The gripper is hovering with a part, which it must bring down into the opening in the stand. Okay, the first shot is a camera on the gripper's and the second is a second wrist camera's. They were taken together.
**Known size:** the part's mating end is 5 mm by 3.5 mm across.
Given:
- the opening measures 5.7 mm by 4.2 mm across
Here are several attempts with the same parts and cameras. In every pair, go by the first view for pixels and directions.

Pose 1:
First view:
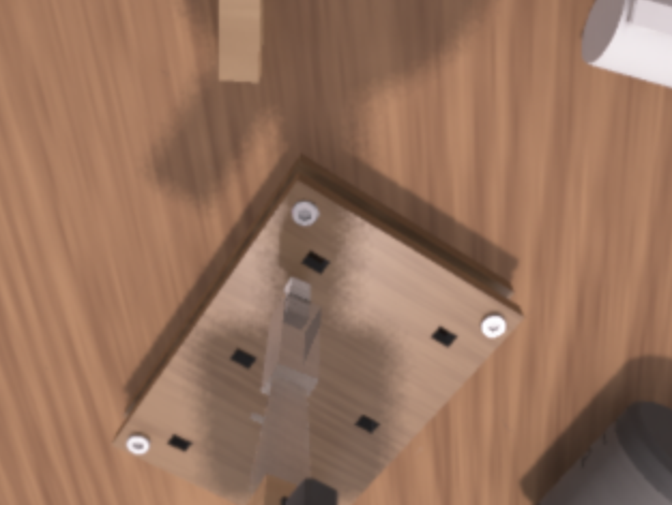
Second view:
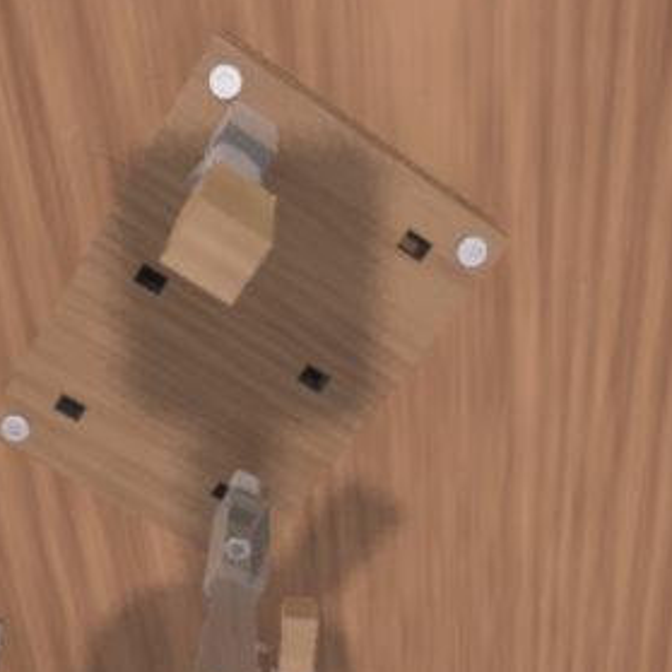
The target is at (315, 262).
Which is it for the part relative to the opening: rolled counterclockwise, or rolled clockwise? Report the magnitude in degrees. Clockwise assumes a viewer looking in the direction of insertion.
counterclockwise, 6 deg
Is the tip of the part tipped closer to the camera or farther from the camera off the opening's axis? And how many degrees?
closer, 1 deg
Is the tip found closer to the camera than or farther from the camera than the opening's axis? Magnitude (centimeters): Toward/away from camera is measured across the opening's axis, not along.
farther, 0.53 cm
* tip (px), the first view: (297, 285)

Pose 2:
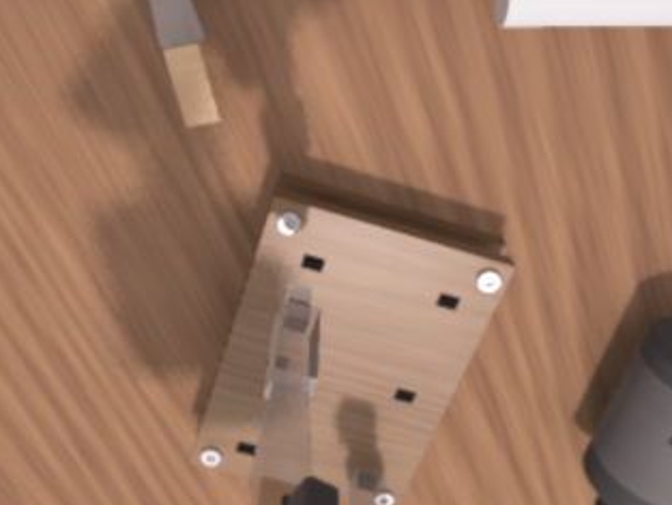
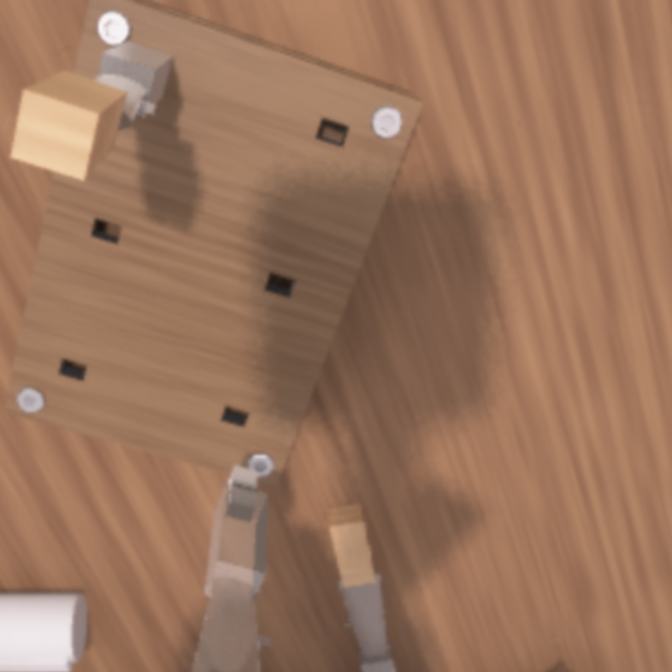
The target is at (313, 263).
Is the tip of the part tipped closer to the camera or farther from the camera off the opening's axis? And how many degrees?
0 deg
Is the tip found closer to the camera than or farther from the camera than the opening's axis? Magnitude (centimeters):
closer, 0.33 cm
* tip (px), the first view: (299, 290)

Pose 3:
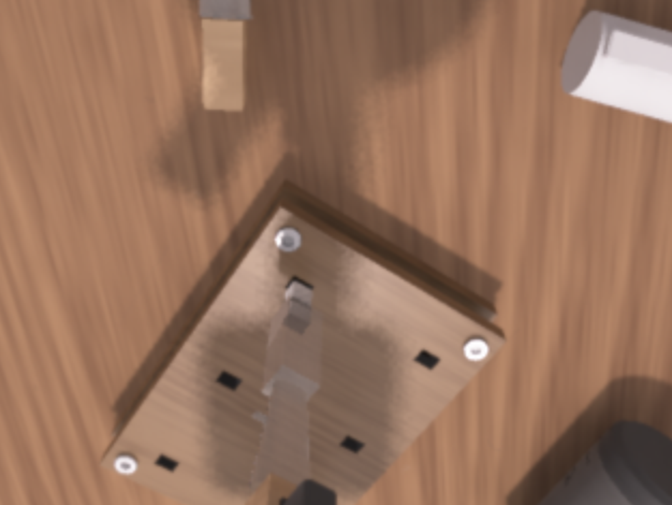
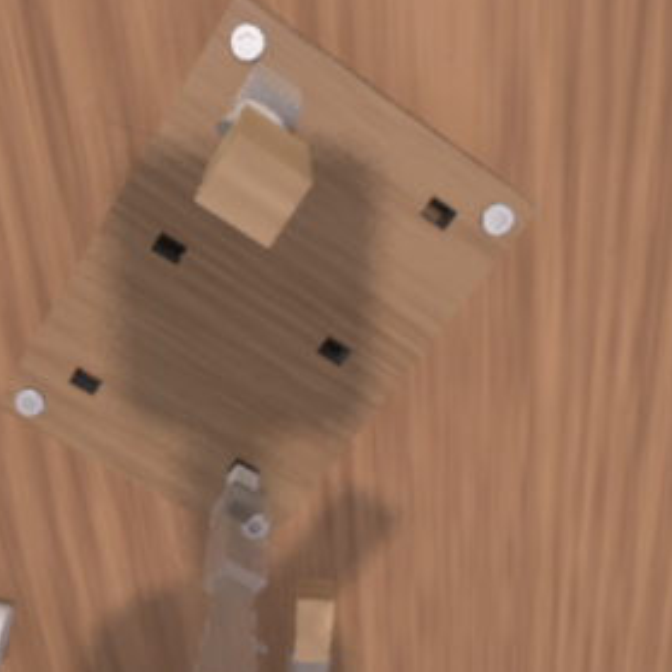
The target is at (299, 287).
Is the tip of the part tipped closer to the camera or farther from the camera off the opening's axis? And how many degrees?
0 deg
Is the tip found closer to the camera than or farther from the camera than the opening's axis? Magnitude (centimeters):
0.00 cm
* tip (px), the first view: (299, 289)

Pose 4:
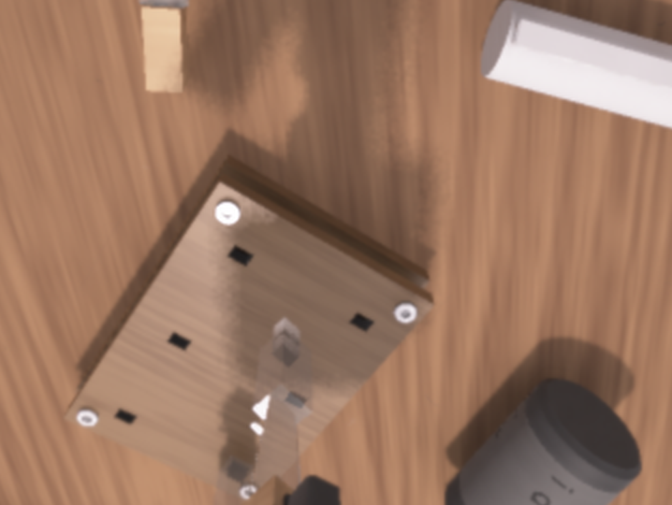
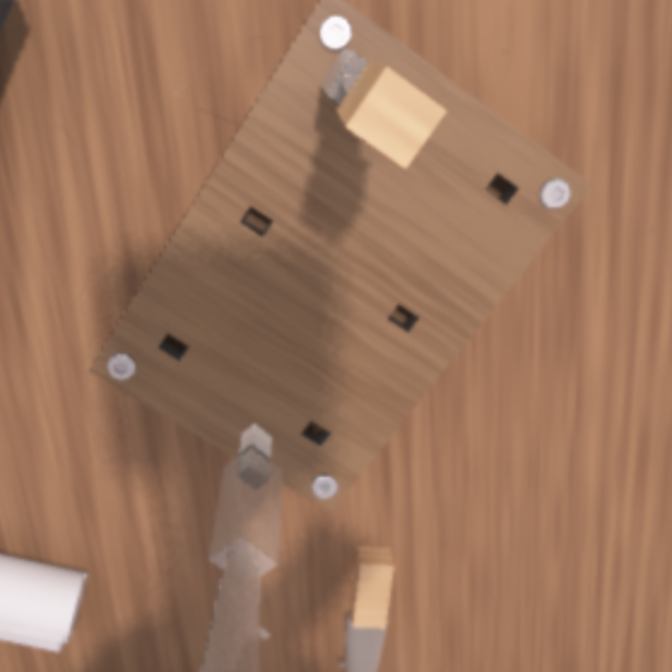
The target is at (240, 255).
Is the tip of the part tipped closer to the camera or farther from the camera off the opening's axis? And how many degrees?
farther, 11 deg
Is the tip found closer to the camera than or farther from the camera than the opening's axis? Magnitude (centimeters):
farther, 0.65 cm
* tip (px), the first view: (287, 327)
